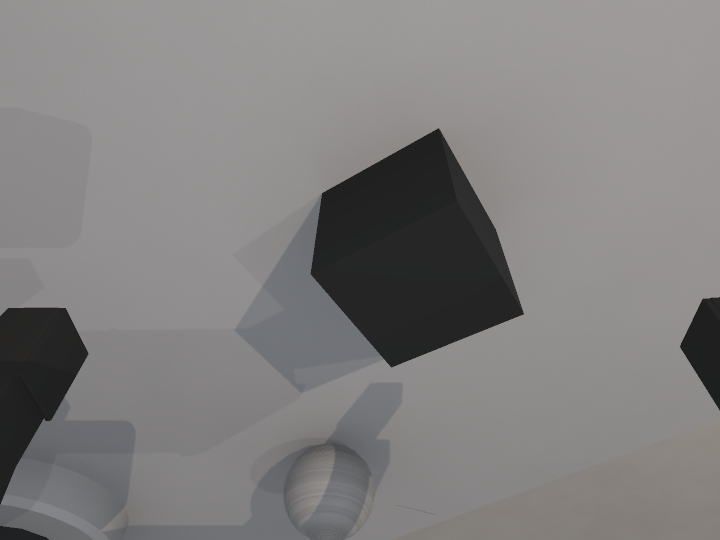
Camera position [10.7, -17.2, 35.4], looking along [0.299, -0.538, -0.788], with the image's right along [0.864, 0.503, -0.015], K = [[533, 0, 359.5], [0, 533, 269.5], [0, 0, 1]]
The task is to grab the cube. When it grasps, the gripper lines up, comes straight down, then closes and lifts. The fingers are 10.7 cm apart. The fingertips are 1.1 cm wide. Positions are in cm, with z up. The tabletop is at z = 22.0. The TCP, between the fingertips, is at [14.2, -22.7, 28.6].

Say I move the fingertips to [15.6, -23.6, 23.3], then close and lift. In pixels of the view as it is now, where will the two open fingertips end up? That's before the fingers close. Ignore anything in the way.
[208, 232] and [602, 224]

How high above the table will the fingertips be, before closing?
1.3 cm

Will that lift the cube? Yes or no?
Yes
